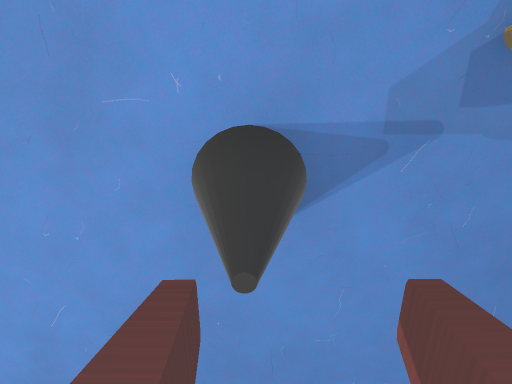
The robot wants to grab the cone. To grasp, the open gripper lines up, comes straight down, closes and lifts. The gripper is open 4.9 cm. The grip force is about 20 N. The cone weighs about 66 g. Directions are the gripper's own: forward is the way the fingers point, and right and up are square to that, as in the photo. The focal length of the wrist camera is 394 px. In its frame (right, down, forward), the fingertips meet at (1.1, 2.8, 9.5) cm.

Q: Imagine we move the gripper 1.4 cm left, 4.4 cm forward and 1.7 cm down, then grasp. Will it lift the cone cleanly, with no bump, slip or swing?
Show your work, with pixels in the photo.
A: Open fingertips: (180, 260) and (316, 260)
Their height above the table: 5.7 cm
Way in: clear.
The fingers overlap it by 2.2 cm from their tips.
Width at the pads: 2.0 cm
Once gripped, the pads press on it about 15° from head-on.
Weight: about 66 g
Center of mass: (248, 202), 0.4 cm horizontally from the middle of where it's gripped
The pads can hold that.
Answer: Yes.

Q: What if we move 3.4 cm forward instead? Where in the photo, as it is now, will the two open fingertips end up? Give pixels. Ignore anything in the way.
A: (212, 235) and (366, 235)

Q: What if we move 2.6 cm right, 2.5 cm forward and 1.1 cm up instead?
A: (298, 218) and (468, 217)
